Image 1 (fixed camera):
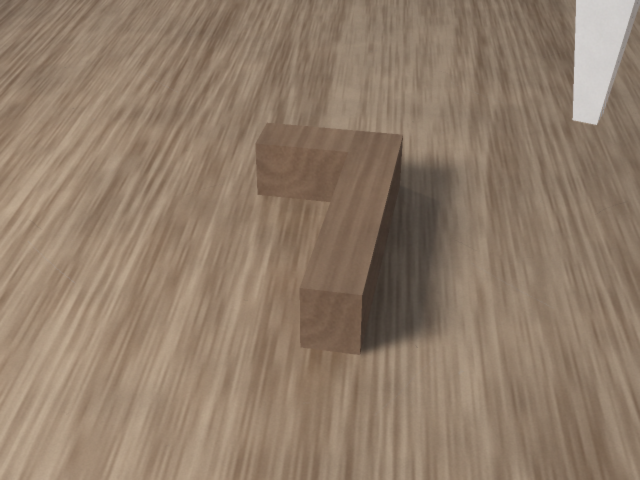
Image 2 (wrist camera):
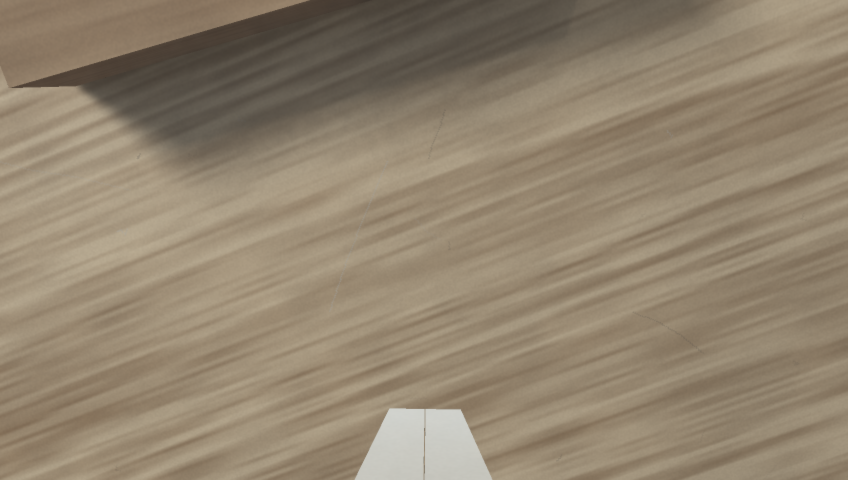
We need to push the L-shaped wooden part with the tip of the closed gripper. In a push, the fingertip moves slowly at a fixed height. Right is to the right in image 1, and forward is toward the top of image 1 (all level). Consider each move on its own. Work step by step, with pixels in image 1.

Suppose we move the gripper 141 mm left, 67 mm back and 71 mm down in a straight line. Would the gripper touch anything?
Path of the gripper's tip: (587, 119) to (278, 332)
Height above the table: 86 mm to 15 mm
After 127 mm, a finger hits the L-shaped wooden part at (353, 272).
Answer: Yes

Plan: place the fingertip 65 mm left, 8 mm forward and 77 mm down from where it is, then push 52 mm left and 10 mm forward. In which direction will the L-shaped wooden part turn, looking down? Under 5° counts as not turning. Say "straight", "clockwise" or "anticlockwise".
Center of mass: (343, 210)
Path: (431, 249) to (331, 238)
Looking along the push, its line passes 16 mm left of the center of mass.
Pushing on the left turns it clockwise.
Answer: clockwise
